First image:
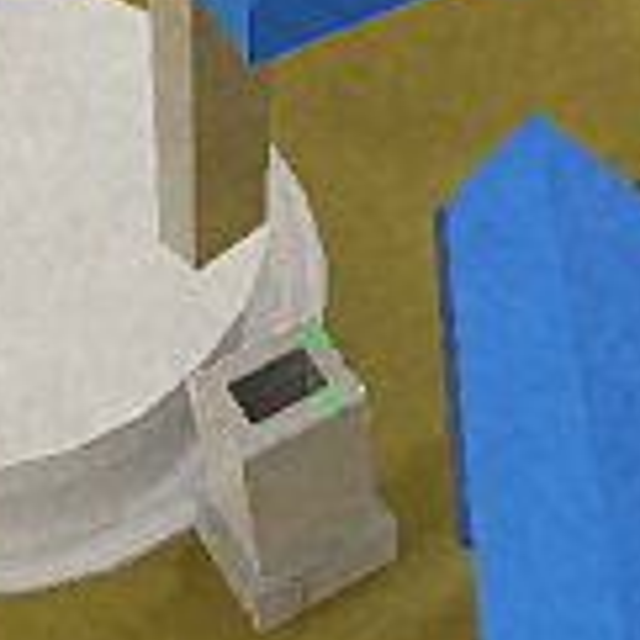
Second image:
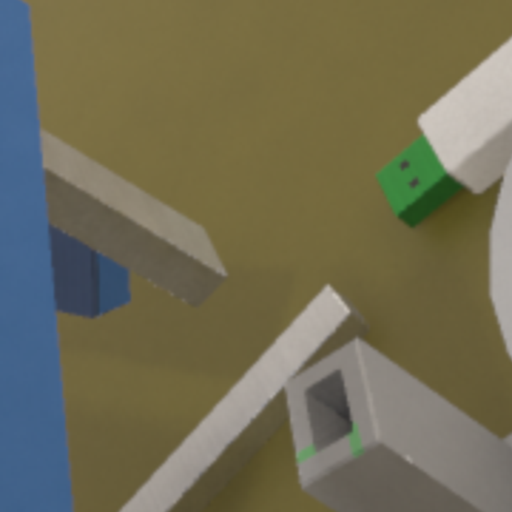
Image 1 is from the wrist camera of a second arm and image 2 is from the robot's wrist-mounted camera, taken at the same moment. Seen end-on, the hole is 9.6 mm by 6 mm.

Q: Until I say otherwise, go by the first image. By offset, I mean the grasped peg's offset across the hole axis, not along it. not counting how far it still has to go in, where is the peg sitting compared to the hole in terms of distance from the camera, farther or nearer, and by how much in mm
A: farther, 2.9 mm
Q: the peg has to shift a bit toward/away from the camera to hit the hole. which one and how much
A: toward, 2.9 mm
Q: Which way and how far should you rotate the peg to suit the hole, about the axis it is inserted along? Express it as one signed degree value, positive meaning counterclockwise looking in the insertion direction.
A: -13°
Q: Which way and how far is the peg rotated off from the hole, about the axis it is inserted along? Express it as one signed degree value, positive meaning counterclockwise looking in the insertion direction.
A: +13°
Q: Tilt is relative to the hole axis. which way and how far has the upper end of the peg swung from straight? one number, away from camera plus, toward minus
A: +2°
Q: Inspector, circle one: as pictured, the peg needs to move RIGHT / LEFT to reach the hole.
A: Right
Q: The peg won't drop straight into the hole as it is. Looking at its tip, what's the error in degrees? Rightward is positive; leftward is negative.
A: -5°
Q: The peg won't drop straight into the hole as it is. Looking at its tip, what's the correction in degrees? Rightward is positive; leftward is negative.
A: +5°
